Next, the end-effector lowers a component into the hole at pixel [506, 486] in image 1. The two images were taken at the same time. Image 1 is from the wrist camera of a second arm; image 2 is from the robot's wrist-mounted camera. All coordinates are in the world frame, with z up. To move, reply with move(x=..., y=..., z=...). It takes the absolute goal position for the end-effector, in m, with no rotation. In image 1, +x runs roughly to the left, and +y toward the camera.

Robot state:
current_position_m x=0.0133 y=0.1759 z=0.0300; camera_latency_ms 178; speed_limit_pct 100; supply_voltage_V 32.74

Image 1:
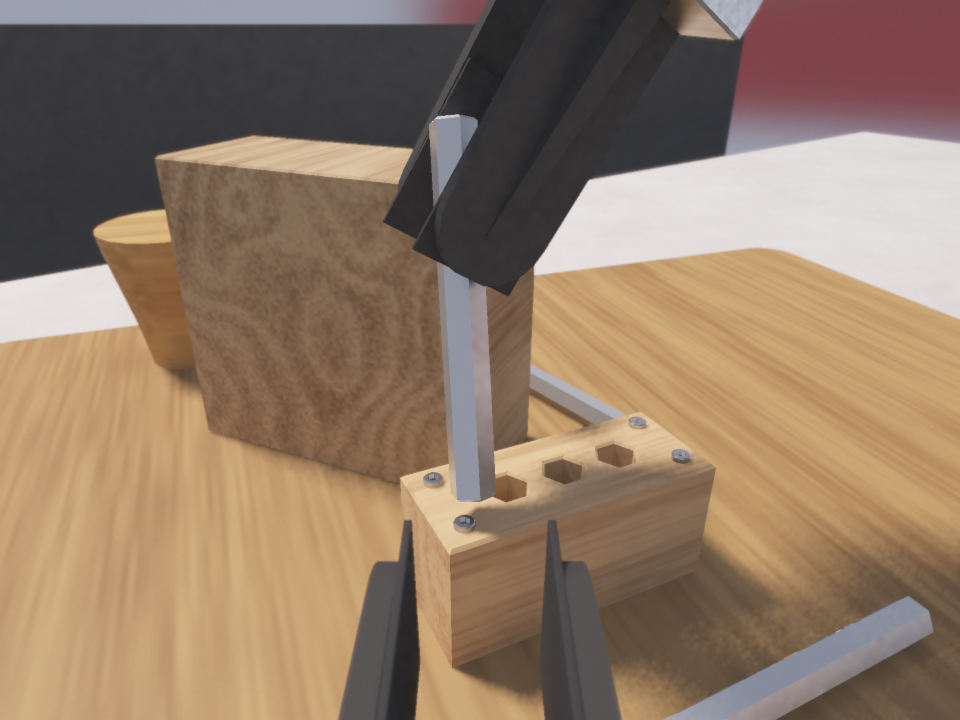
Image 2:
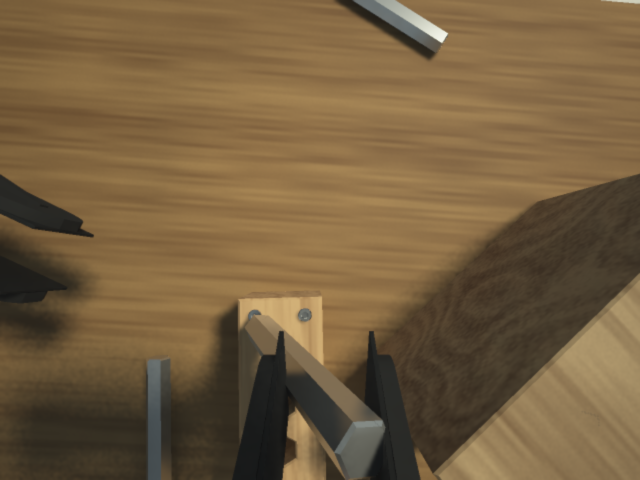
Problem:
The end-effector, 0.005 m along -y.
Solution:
move(x=0.0133, y=0.1709, z=0.0300)
